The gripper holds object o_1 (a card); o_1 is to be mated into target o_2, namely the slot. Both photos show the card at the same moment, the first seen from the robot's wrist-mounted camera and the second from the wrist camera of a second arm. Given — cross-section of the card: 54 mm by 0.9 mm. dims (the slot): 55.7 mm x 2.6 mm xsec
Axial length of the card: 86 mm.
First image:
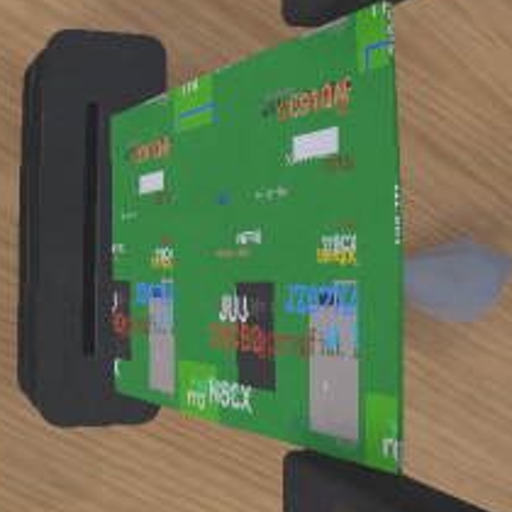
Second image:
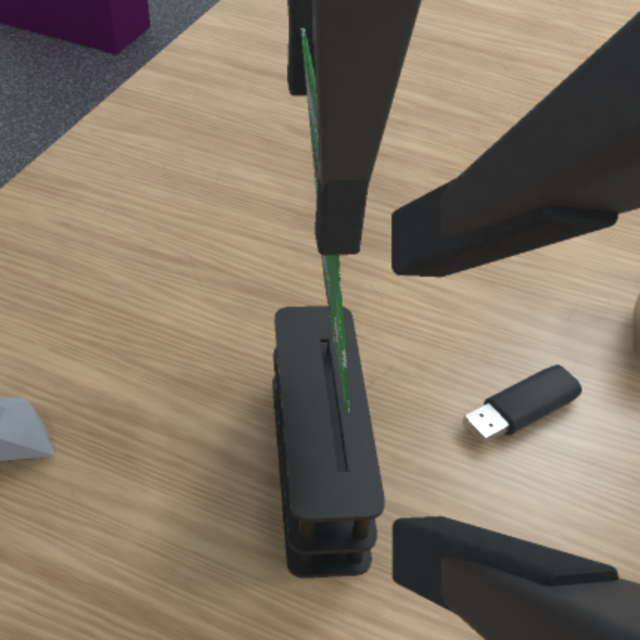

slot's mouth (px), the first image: (91, 228)
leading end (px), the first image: (114, 253)
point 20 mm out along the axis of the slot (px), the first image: (112, 226)
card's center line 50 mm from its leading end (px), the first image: (241, 245)
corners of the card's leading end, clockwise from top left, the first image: (110, 124), (115, 124), (119, 383), (114, 384)
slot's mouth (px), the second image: (333, 399)
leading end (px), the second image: (335, 342)
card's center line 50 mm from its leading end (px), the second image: (325, 215)
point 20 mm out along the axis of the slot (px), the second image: (338, 357)
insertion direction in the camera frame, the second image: [-0.04, 0.64, 0.77]
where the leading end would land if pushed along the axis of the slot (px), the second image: (330, 387)
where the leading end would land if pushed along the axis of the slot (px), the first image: (91, 252)
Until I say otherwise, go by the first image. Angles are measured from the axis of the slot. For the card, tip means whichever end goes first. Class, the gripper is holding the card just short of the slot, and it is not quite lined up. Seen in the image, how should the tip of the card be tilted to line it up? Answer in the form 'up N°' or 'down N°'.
up 2.2°
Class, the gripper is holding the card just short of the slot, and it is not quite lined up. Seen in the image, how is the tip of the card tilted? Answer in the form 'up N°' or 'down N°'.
down 2.2°
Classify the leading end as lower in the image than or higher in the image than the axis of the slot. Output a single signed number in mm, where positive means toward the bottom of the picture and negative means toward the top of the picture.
5.3
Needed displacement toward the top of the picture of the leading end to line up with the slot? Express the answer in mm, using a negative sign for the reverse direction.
5.3
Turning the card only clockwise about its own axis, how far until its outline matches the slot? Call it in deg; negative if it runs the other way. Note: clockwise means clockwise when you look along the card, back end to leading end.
1.2
